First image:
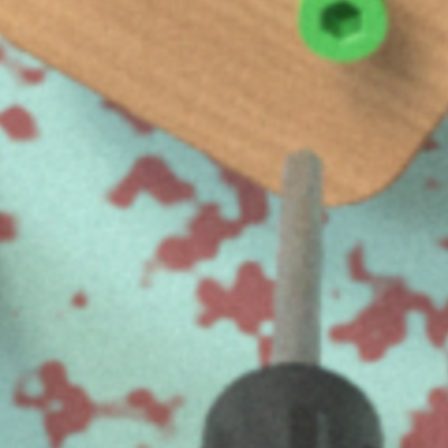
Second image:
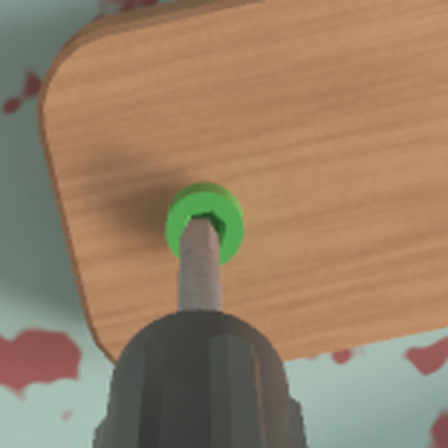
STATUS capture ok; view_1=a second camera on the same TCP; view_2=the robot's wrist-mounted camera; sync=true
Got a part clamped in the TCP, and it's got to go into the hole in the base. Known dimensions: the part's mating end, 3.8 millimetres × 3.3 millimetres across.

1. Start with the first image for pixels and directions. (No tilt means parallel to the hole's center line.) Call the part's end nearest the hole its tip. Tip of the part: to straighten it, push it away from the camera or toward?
Toward
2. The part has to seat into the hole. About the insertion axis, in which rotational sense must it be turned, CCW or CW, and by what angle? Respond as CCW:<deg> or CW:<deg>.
CCW:13
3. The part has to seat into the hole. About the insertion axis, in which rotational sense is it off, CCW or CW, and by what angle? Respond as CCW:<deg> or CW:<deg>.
CW:13
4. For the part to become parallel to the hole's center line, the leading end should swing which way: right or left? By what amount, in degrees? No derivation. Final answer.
1° right
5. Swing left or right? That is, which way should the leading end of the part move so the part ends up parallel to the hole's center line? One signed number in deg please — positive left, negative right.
-1
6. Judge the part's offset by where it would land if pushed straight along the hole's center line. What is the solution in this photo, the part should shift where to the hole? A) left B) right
B
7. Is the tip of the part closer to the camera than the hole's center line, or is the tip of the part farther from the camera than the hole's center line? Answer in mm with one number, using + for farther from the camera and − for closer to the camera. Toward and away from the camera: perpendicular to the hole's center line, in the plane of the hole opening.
+3.7
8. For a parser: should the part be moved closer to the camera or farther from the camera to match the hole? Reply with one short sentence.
It should be moved closer to the camera.
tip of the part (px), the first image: (303, 165)
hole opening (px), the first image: (342, 21)
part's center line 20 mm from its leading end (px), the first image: (298, 274)
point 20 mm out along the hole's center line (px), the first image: (336, 118)
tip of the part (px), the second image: (199, 235)
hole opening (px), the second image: (204, 230)
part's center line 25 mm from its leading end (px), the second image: (199, 314)
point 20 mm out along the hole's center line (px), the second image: (203, 276)
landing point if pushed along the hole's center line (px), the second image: (200, 189)
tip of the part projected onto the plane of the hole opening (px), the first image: (311, 54)
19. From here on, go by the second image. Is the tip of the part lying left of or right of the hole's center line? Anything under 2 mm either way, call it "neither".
neither
